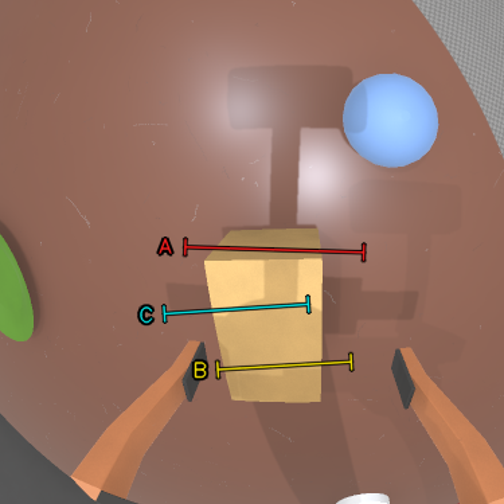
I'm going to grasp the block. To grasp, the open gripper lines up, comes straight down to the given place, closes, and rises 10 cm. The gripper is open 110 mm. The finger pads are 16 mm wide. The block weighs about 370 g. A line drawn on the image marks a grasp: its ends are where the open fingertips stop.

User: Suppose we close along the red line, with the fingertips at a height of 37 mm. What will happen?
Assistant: It's held firmly, and lifts cleanly.
